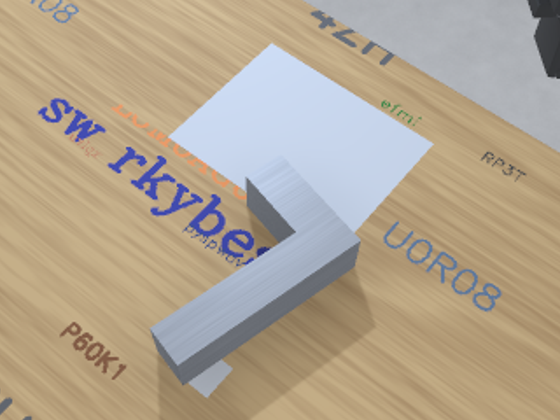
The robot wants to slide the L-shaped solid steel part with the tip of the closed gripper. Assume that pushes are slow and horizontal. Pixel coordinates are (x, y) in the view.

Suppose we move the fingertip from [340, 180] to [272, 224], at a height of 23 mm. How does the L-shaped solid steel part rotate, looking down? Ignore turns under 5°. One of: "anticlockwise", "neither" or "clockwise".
anticlockwise

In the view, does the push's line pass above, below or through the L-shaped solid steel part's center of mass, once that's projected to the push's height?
Above it

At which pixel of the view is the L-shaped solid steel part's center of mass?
[267, 270]

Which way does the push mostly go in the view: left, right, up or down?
left
